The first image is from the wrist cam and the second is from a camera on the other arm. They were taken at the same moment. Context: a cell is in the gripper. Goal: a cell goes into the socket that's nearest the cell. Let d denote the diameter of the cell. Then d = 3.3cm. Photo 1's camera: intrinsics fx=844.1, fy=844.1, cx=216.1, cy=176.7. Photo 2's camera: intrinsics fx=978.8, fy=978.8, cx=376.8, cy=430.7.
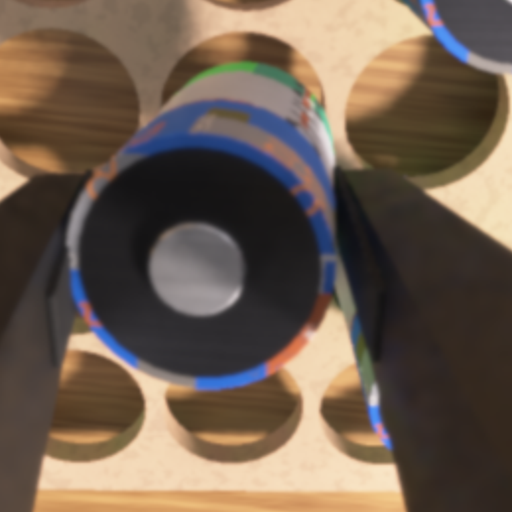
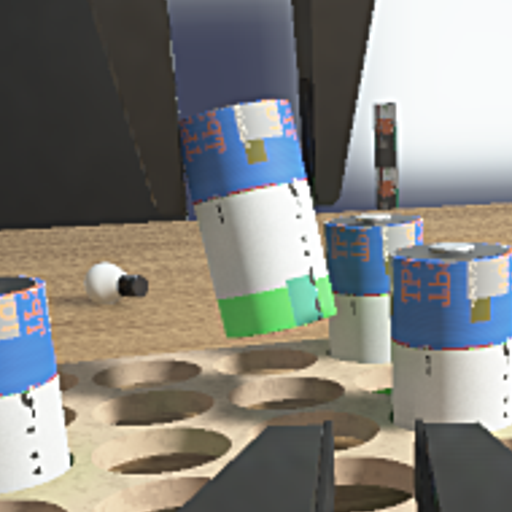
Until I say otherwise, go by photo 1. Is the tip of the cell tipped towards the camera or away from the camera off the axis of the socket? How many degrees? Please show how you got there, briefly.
Tip at [245, 149]
50 mm back along its center line: [209, 236]
If it were straight, that would be at [260, 288]
The difference has a component of 53.1 px towards the camera
At about 6.51 px/mm, that's 53.1 / 6.51 = 8.2 mm
Its back end leans asin(8.2 / 50) = 9° that way, so its tip points away from the camera
Answer: away, 9°
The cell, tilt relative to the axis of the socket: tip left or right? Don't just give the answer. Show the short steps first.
Tip at [245, 149]
50 mm back along its center line: [209, 236]
If it were straight, that would be at [260, 288]
The difference has a component of 44.3 px left
At about 7.47 px/mm, that's 44.3 / 7.47 = 5.9 mm
Its back end leans asin(5.9 / 50) = 7° that way, so its tip points right
Answer: right
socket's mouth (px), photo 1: [242, 112]
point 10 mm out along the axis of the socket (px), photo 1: [244, 129]
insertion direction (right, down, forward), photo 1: [-0.01, -0.41, 0.91]
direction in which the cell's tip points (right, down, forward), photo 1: [0.13, -0.26, 0.96]
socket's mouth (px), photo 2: [286, 392]
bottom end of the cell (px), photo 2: [281, 325]
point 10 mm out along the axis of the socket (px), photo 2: [284, 360]
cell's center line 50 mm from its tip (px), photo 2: [240, 153]
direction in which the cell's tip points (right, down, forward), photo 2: [0.21, 0.95, 0.21]
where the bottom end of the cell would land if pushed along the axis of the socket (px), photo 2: [285, 392]
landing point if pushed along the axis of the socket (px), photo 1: [241, 112]
